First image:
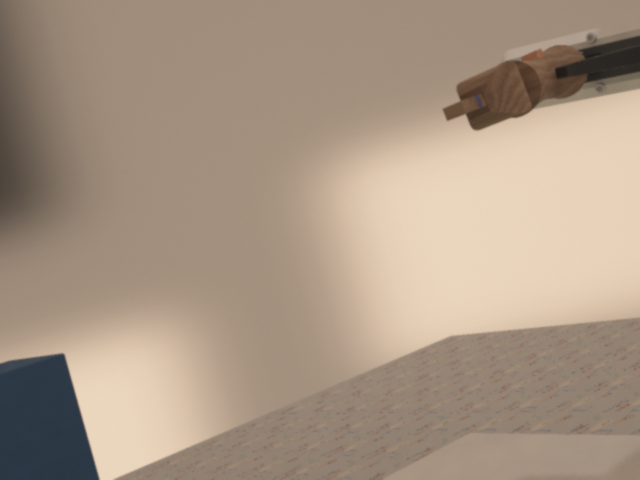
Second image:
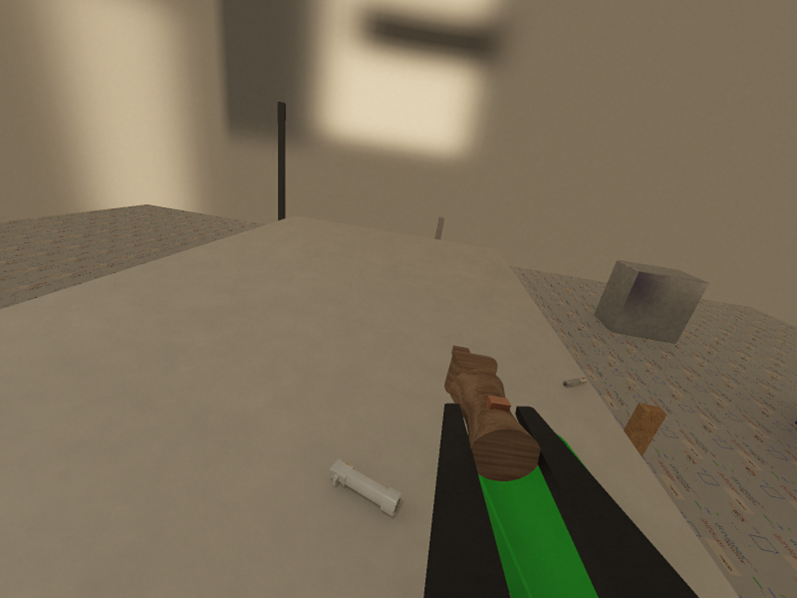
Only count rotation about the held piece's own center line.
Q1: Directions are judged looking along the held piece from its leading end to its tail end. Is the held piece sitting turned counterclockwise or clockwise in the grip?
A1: Counterclockwise

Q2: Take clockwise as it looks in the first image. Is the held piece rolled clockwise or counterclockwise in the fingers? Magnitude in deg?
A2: 9° counterclockwise

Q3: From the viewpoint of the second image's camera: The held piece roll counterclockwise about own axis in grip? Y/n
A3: No
